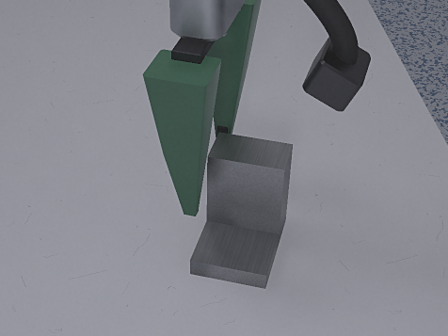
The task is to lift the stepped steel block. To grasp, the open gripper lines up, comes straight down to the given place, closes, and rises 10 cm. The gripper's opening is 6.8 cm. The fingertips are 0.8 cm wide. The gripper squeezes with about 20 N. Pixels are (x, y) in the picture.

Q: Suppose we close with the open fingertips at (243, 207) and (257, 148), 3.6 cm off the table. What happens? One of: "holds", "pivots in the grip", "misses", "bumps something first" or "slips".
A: holds
